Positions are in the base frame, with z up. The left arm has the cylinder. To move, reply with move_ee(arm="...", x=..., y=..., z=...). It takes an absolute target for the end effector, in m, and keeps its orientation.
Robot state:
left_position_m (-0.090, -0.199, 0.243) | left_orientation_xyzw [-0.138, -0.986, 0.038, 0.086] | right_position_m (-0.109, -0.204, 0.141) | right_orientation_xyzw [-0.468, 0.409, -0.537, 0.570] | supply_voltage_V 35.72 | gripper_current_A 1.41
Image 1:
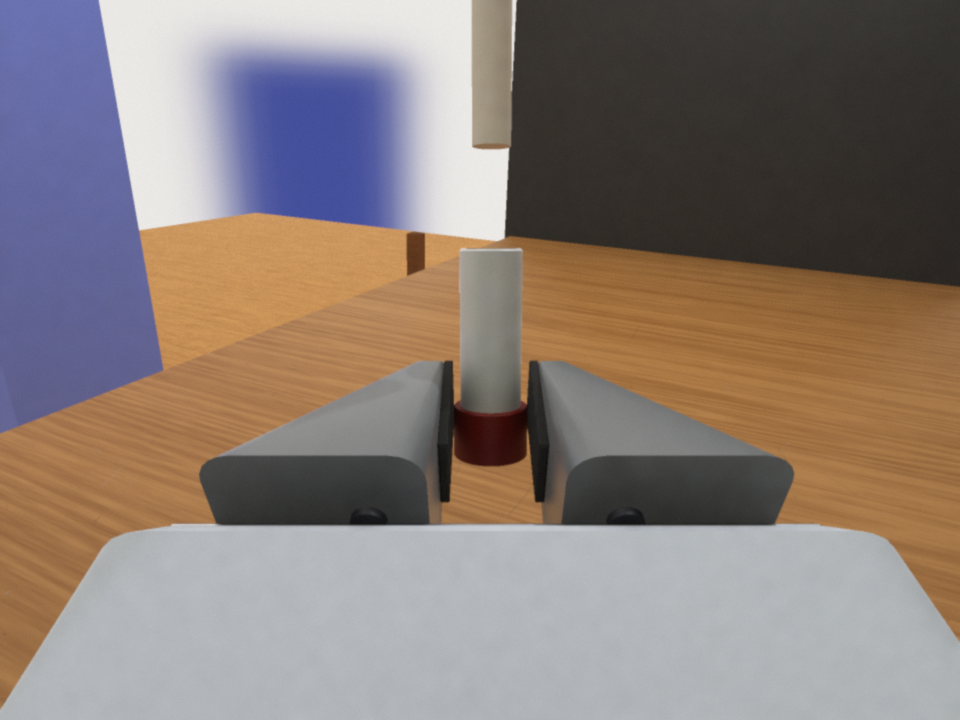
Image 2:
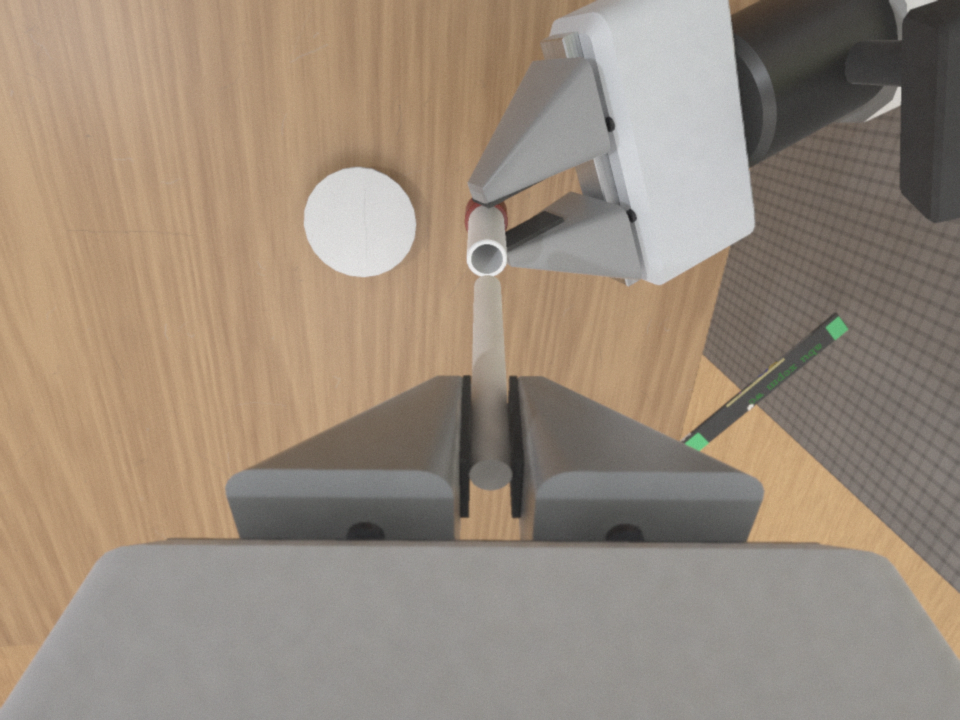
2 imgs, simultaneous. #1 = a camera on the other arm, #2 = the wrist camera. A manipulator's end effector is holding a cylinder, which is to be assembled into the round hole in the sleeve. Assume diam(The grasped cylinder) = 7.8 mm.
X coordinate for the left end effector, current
-0.090
